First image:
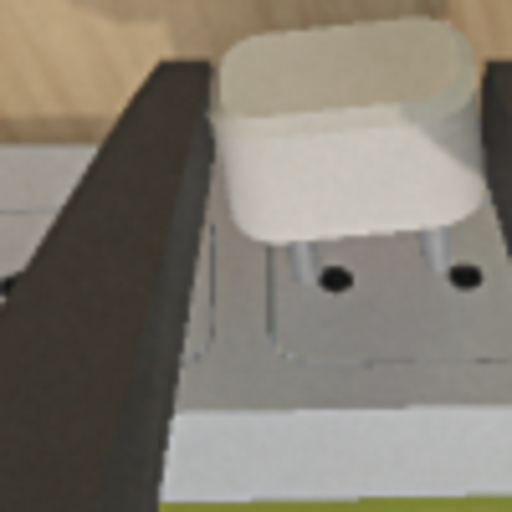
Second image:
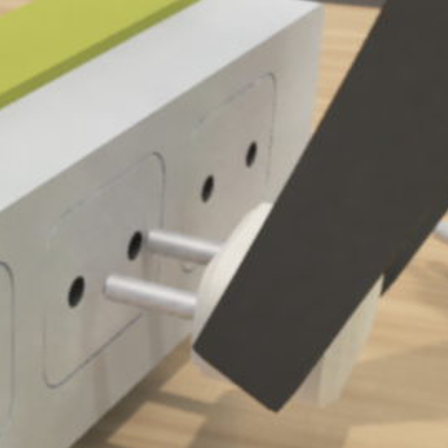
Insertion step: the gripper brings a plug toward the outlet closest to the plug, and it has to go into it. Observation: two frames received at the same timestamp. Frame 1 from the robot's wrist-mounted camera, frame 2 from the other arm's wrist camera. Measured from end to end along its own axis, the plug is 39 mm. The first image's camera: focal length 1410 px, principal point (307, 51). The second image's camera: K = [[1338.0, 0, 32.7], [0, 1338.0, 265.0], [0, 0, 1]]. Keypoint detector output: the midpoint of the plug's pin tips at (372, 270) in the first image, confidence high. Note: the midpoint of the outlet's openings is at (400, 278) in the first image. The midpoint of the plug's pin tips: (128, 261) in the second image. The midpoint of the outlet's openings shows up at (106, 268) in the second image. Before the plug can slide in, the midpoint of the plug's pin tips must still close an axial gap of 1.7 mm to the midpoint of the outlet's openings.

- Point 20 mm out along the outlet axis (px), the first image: (406, 181)
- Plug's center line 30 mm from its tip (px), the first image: (346, 117)
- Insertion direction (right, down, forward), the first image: [0.00, 0.77, 0.64]
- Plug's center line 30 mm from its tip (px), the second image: (306, 304)
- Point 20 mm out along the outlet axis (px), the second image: (217, 301)
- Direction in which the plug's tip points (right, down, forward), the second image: [-0.91, -0.22, 0.35]
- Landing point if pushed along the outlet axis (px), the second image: (119, 258)
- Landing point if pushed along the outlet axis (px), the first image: (372, 277)

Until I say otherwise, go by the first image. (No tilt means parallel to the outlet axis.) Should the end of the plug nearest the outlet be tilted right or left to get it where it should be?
left

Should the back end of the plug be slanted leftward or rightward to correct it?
It should be slanted rightward.

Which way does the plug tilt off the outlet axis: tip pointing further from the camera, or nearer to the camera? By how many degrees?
Nearer, 0.6°

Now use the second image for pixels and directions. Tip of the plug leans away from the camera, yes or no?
No

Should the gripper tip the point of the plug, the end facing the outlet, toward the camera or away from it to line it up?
Away from it
